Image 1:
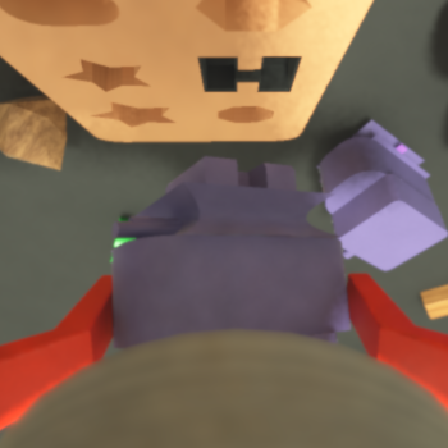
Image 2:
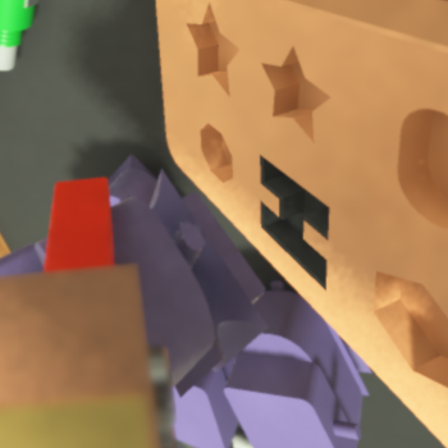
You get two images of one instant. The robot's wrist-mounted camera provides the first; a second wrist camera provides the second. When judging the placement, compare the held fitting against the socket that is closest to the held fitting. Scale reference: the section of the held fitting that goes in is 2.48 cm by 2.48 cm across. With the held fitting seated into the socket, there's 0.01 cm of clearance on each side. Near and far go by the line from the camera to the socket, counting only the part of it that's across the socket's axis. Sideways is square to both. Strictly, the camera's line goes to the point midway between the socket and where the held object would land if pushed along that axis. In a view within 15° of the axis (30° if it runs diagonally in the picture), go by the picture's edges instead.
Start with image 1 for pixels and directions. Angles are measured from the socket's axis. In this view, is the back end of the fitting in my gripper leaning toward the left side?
No
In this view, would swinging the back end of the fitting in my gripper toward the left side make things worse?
No
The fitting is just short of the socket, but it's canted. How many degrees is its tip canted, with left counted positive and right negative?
+3°
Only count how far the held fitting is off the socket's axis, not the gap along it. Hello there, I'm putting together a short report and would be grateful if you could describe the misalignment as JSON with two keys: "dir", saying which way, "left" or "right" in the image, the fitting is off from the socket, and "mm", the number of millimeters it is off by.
{"dir": "left", "mm": 6.0}
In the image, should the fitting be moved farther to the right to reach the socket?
Yes
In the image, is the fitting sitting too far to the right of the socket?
No
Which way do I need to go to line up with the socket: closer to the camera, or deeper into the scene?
Deeper into the scene.
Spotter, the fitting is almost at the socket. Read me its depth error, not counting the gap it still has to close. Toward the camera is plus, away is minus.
+8.6 mm
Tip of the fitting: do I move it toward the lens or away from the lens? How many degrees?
Toward the lens, 7°
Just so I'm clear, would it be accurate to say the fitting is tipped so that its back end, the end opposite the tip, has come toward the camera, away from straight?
Yes
